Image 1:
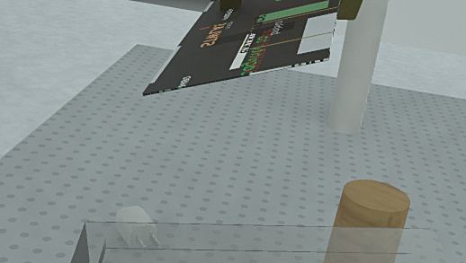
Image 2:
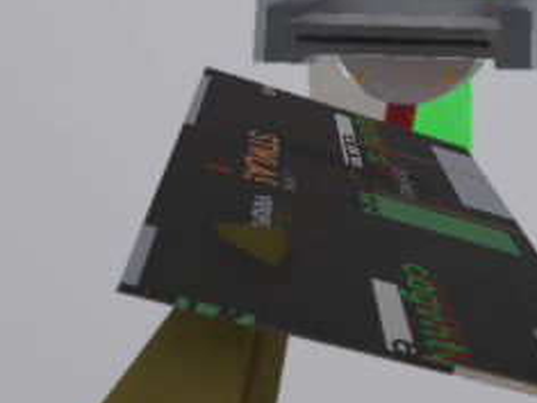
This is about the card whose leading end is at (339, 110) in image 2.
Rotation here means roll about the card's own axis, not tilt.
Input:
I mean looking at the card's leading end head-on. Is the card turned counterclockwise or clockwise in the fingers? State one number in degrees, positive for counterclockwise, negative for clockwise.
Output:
+19
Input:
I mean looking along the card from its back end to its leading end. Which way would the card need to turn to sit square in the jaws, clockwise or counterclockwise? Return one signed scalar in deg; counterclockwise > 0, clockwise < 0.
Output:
+19
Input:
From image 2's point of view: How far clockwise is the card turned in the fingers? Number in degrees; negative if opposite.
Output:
+19
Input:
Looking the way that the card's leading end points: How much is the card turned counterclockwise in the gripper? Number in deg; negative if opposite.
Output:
-19
